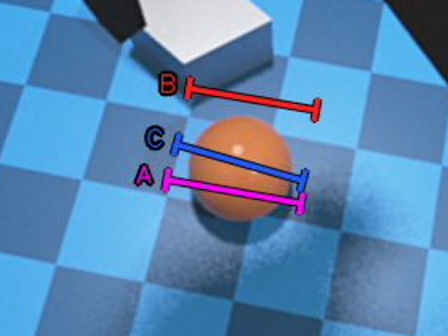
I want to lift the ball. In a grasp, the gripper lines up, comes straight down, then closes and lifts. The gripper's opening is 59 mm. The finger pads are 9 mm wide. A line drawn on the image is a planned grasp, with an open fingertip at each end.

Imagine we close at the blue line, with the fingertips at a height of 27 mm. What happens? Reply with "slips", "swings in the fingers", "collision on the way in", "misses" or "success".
success
